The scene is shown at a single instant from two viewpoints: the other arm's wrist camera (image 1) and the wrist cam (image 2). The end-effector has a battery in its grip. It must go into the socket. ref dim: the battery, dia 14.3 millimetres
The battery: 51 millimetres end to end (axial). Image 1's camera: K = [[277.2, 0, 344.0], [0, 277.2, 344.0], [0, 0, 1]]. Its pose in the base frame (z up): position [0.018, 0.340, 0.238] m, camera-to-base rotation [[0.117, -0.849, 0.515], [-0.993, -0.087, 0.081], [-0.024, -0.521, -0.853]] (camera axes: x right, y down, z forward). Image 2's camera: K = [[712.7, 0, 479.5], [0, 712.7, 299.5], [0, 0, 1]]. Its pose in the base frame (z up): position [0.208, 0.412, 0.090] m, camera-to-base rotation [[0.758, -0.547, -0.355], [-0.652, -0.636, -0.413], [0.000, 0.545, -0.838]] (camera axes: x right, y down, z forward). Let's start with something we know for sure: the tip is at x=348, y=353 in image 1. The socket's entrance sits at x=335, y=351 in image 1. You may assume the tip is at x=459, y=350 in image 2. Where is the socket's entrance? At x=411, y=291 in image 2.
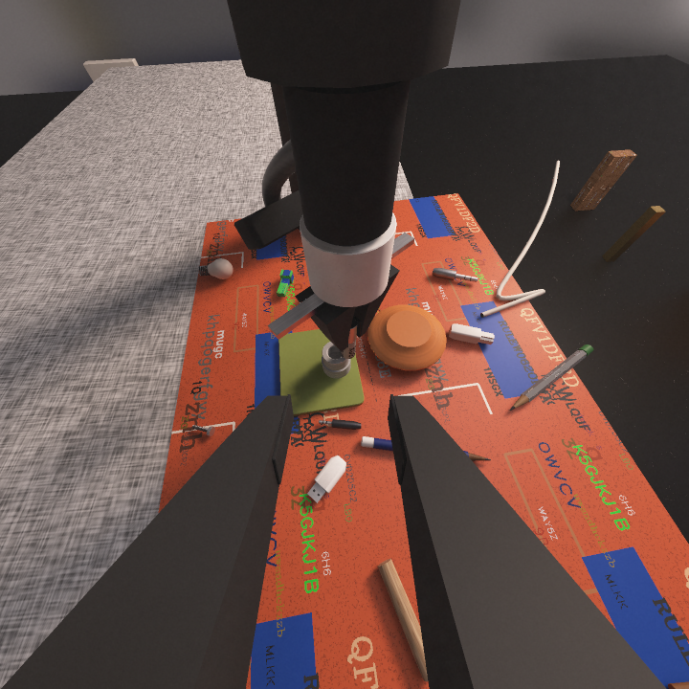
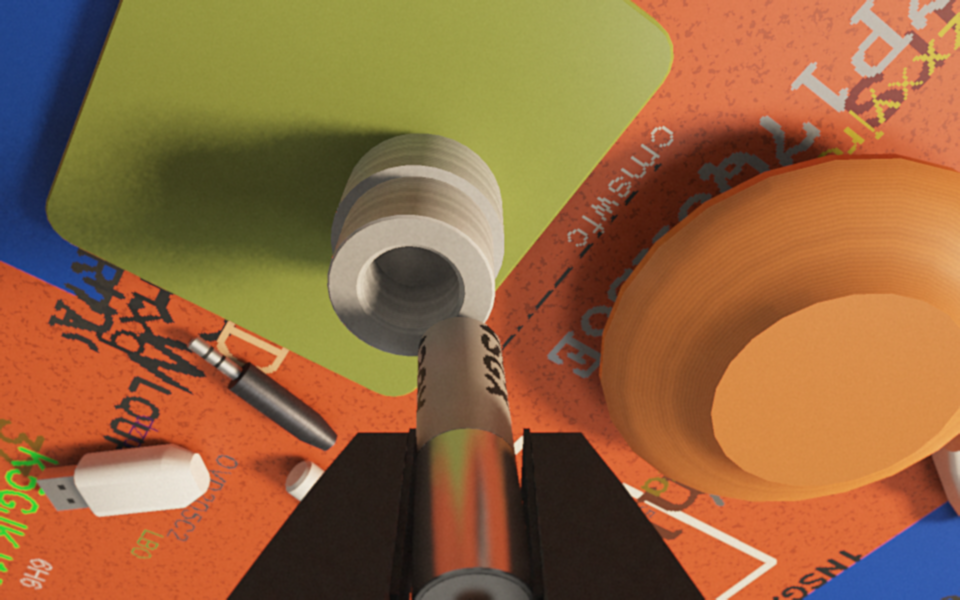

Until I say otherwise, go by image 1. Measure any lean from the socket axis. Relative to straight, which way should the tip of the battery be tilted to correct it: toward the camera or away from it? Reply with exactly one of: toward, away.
away
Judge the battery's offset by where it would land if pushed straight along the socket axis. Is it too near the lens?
Yes
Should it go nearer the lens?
No
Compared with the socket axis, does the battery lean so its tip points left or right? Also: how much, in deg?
2° left
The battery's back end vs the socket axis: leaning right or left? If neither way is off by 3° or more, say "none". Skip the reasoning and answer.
none
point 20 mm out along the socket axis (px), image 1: x=334, y=341
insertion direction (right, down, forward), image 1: [0.02, 0.52, 0.85]
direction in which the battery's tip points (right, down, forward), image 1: [-0.01, 0.56, 0.83]
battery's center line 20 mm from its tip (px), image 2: x=463, y=429
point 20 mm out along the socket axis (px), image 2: x=399, y=366
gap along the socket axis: 0.15 cm
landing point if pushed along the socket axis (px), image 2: x=459, y=344
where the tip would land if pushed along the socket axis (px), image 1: x=348, y=353
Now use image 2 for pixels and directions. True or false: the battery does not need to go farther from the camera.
True
